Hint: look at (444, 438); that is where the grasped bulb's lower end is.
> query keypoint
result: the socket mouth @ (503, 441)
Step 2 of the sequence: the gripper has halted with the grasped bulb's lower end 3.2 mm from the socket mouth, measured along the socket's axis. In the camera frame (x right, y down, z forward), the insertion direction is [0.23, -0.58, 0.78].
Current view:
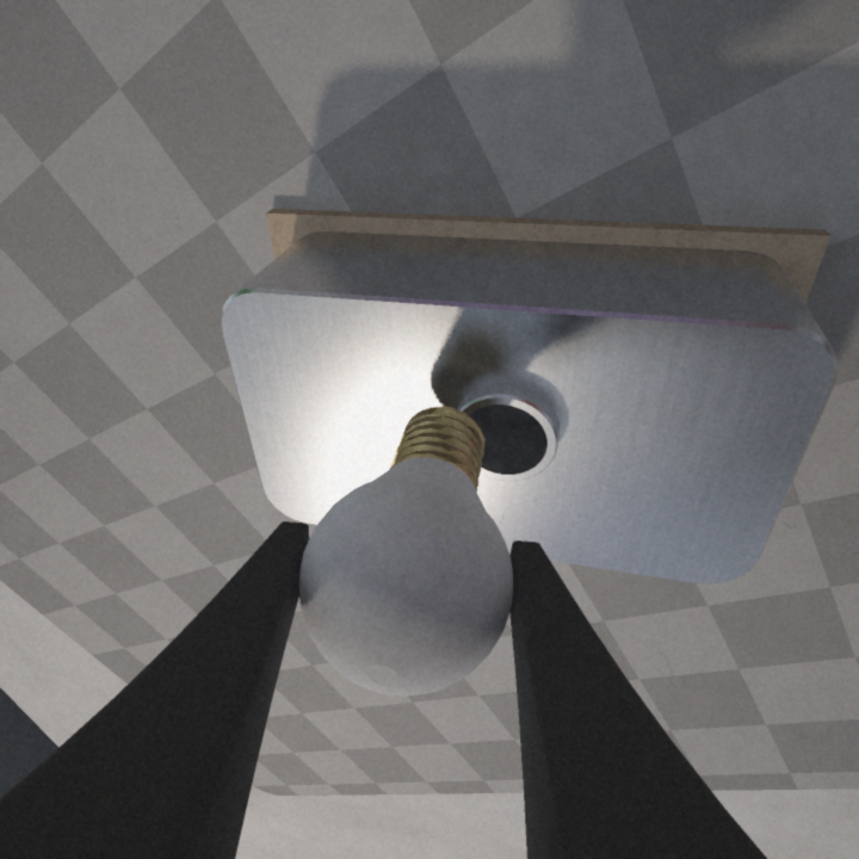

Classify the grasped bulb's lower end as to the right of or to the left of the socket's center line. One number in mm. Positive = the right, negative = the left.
-9.6
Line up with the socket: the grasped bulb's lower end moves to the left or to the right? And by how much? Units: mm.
Right, 9.6 mm
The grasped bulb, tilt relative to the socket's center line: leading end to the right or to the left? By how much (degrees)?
Left, 3°
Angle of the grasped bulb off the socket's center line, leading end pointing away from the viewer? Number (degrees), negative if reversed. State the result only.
1
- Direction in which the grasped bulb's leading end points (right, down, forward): [0.18, -0.58, 0.79]
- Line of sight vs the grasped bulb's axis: 38°
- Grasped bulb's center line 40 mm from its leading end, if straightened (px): (369, 644)
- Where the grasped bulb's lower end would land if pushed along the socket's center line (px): (448, 427)
